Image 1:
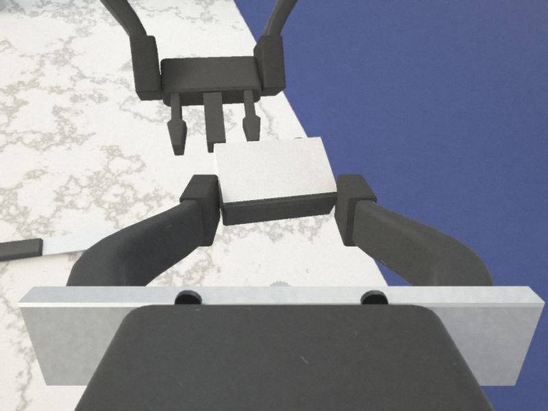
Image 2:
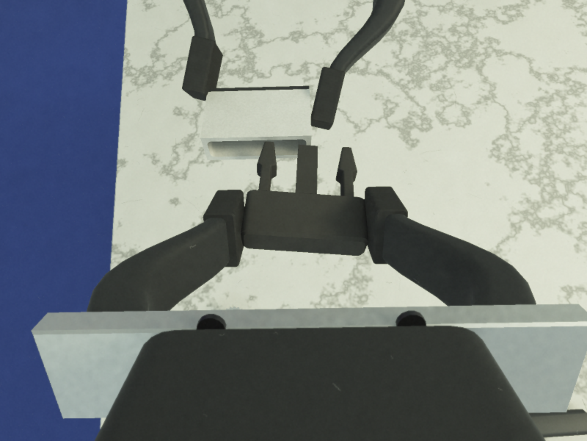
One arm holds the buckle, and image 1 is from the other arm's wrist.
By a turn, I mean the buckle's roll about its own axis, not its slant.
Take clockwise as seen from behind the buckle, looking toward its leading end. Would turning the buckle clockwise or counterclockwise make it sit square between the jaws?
Counterclockwise

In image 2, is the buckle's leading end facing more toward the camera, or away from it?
Away

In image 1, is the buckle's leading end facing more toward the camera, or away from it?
Toward
